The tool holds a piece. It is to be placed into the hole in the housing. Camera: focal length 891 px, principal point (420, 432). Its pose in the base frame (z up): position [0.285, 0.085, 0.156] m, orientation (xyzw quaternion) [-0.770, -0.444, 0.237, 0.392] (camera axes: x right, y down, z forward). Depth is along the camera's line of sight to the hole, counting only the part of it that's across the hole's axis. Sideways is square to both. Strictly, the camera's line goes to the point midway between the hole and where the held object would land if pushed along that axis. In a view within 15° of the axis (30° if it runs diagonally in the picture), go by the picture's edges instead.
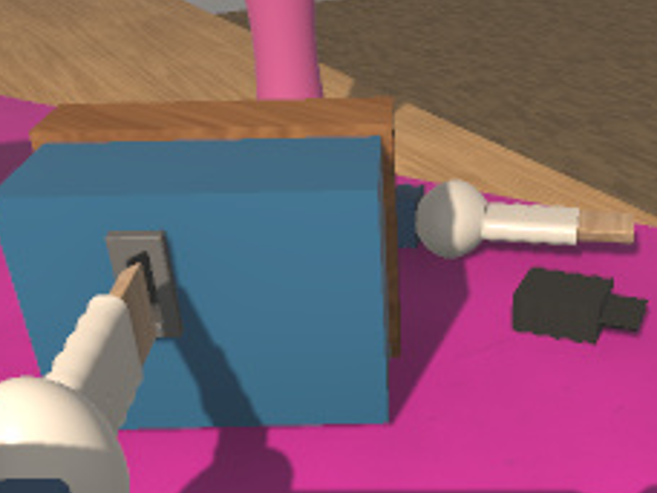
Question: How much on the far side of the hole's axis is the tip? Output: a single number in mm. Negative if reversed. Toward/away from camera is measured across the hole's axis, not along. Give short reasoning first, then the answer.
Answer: Tip at (138, 299), hole at (143, 290)
Gap along the axis ≈ 9.3 mm
Pushed straight in, it lands at (149, 278)
Its miss has a component of 12.4 px nearer to the camera
Scale that way ≈ 4.14 px/mm
Offset = 12.4 / 4.14 = 3.0 mm
So: -3.0

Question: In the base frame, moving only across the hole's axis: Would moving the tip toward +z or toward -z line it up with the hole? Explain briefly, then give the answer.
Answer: Move to the right ≈ 0.0 mm, along [0.40, 0.73, -0.56]
Move further from the camera ≈ 3.0 mm, along [-0.27, -0.49, -0.83]
z: 0.0 × -0.56 + 3.0 × -0.83 = -2.5 mm
So: -z

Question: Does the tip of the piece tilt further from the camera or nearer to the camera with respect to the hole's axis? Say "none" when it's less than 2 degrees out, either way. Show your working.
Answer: Tip at (138, 299)
50 mm back along its center line: (62, 448)
If it were straight, that would be at (60, 448)
The difference has a component of 0.7 px nearer to the camera
At about 4.98 px/mm, that's 0.7 / 4.98 = 0.1 mm
Its tail end leans asin(0.1 / 50) = 0° that way
So: none

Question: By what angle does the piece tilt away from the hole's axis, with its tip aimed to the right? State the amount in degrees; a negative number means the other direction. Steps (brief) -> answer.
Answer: Tip at (138, 299)
50 mm back along its center line: (62, 448)
If it were straight, that would be at (60, 448)
The difference has a component of 1.4 px to the right
At about 6.9 px/mm, that's 1.4 / 6.9 = 0.2 mm
Its tail end leans asin(0.2 / 50) = 0° that way
So: 0

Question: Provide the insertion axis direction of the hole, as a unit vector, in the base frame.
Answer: [-0.88, 0.48, 0.00]

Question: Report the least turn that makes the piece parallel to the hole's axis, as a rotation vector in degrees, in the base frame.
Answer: [0, 0, 0]

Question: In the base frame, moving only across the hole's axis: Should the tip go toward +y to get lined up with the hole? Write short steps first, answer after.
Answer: Move to the right ≈ 0.0 mm, along [0.40, 0.73, -0.56]
Move further from the camera ≈ 3.0 mm, along [-0.27, -0.49, -0.83]
y: 0.0 × 0.73 + 3.0 × -0.49 = -1.5 mm
So: No

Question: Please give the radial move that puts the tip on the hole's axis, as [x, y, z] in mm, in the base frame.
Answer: [-0.8, -1.5, -2.5]

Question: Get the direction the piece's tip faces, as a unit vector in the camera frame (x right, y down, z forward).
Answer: [-0.02, -0.58, 0.81]

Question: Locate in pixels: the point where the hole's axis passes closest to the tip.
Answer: (133, 310)
